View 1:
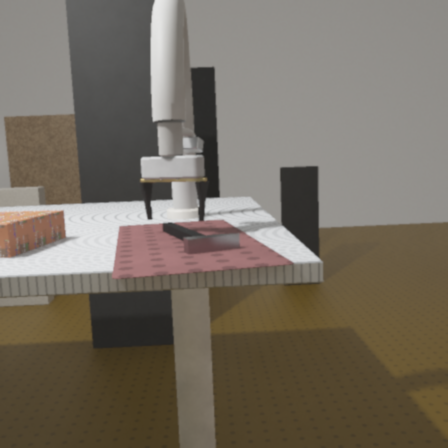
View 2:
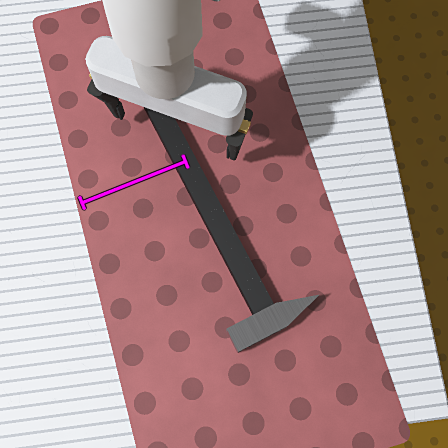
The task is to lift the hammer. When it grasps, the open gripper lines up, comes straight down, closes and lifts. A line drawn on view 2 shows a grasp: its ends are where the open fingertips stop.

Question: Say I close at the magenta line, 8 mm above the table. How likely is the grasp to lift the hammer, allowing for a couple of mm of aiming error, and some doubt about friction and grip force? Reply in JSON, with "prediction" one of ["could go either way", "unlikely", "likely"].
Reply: {"prediction": "unlikely"}
